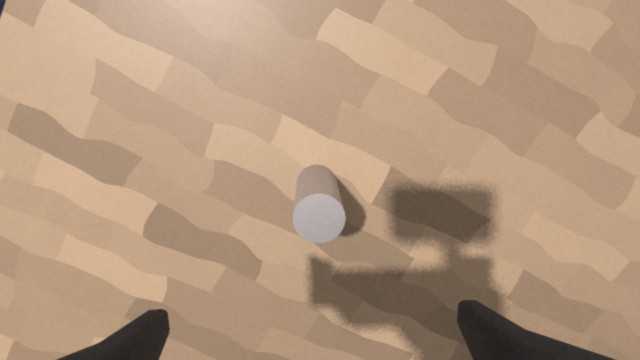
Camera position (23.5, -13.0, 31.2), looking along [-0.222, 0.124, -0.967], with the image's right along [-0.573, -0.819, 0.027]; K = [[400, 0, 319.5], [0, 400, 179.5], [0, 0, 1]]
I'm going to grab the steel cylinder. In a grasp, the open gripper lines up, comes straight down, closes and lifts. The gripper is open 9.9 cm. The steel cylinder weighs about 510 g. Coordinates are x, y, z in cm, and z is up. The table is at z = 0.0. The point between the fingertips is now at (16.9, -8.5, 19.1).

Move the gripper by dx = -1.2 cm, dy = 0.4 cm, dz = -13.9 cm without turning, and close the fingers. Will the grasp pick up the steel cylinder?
Yes

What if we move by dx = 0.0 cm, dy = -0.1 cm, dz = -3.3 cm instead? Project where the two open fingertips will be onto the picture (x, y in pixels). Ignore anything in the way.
(197, 273) and (431, 266)

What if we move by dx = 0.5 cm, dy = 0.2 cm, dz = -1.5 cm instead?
(170, 290) and (433, 283)
